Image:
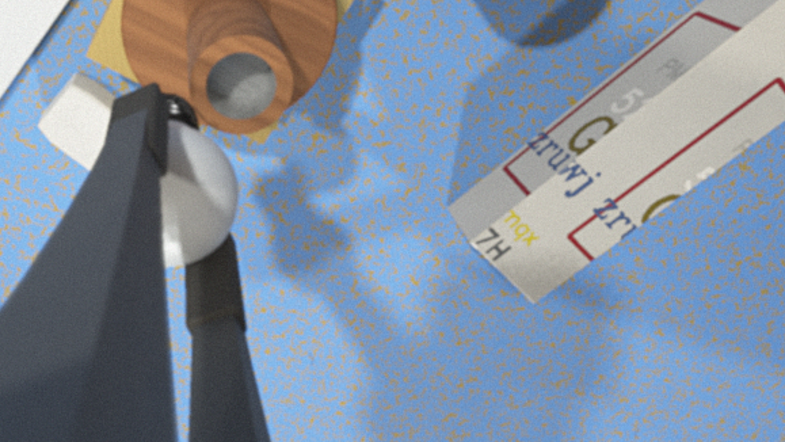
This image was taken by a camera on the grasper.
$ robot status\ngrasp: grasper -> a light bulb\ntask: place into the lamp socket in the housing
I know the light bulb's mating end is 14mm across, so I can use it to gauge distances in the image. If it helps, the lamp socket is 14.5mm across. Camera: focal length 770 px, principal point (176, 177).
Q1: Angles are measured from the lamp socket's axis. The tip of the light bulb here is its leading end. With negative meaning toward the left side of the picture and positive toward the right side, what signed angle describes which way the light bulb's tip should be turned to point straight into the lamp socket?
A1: +2°
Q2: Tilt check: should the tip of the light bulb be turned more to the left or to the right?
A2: right
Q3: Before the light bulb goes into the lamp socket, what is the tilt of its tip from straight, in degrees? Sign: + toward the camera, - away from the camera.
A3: +4°
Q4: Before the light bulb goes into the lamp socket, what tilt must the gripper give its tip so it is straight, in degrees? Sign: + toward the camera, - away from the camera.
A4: -4°
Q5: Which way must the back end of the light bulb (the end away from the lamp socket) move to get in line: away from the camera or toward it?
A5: Toward it
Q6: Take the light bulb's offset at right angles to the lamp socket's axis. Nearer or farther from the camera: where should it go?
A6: nearer
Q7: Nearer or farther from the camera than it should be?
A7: farther
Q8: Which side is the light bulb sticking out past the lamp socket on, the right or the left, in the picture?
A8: left
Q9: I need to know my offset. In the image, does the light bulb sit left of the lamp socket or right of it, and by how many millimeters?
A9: Left of it, 16.1 mm
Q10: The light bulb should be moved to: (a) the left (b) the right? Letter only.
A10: b
